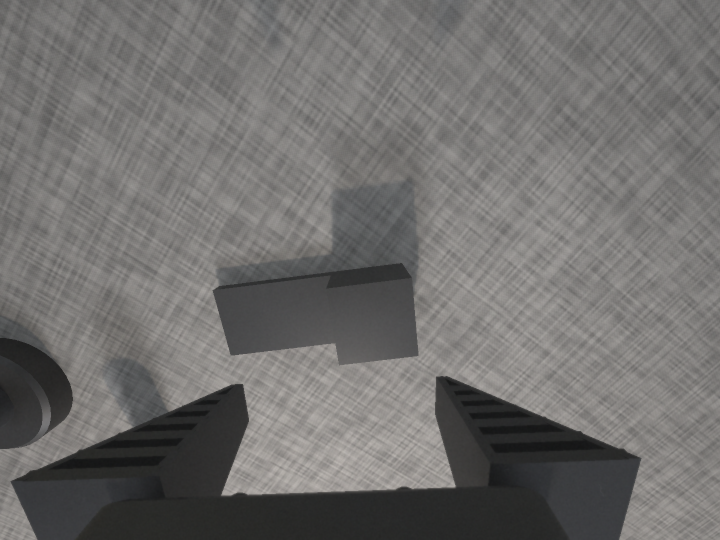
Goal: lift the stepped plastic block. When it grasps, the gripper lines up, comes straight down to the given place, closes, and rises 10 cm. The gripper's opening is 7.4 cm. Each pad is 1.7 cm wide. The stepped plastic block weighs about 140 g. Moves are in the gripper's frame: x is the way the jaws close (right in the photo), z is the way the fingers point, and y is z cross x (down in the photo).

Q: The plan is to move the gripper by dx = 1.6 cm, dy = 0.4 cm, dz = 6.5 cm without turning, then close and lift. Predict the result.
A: The fingers miss it, and close on air.
